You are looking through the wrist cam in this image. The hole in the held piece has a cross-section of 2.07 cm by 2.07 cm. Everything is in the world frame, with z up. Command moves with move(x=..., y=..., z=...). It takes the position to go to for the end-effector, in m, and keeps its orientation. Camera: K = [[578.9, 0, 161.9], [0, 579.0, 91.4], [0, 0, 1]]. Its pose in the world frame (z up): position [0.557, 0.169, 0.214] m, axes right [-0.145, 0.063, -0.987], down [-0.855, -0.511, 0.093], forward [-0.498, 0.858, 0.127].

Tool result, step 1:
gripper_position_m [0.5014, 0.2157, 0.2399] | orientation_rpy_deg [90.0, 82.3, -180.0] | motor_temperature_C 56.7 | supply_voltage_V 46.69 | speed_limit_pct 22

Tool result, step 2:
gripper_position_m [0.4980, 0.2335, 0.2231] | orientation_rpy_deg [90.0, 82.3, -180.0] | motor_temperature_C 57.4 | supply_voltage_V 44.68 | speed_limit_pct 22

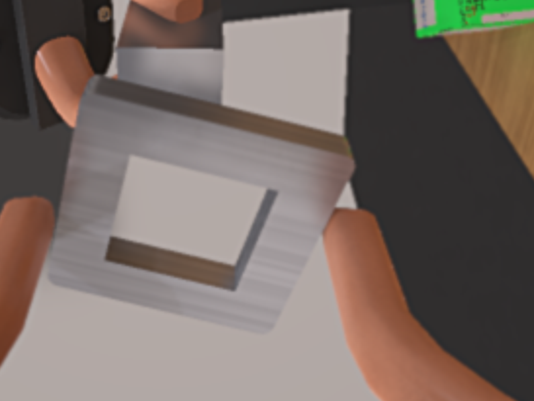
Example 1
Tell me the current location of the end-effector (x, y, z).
[0.4980, 0.2335, 0.2231]
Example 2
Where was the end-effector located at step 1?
[0.5014, 0.2157, 0.2399]
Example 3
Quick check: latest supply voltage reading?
44.68 V
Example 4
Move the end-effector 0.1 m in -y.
move(x=0.4980, y=0.1335, z=0.2231)
